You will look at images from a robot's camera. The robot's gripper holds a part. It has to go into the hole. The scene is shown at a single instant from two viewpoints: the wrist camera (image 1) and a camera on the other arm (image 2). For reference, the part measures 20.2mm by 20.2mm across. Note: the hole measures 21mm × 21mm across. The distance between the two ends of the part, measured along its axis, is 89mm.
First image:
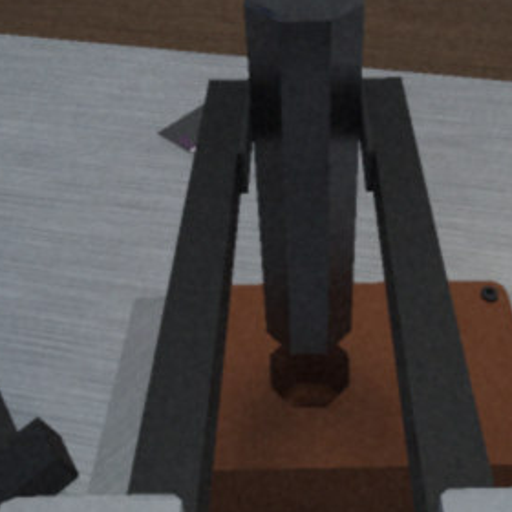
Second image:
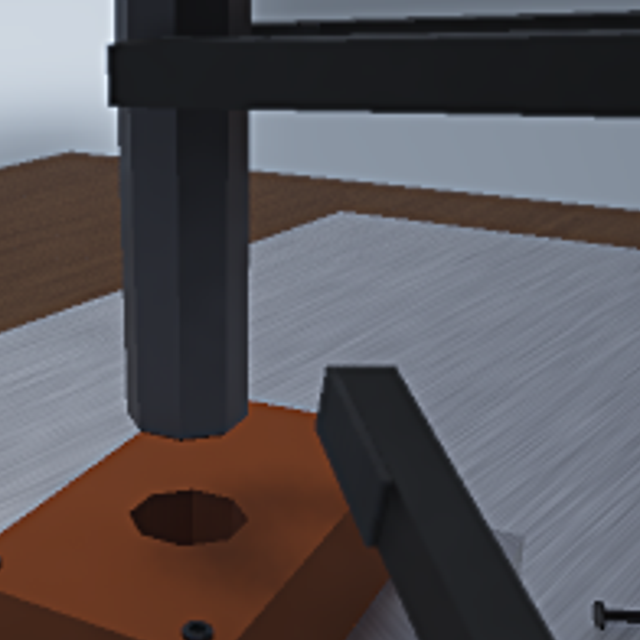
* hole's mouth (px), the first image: [309, 368]
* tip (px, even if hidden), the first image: [308, 318]
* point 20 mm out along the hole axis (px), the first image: [308, 320]
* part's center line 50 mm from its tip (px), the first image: [306, 162]
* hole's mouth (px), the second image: [187, 516]
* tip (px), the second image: [186, 418]
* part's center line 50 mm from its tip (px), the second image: [183, 146]
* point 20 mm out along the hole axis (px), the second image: [186, 420]
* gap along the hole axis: 20.4 mm
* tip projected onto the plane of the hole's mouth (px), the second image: [187, 516]
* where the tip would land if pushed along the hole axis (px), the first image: [309, 368]
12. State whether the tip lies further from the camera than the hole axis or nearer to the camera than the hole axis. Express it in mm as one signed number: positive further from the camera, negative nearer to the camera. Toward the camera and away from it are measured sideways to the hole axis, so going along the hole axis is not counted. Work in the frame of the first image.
0.1
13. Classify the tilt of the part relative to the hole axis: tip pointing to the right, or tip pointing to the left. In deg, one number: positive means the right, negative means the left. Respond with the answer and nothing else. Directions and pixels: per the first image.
0
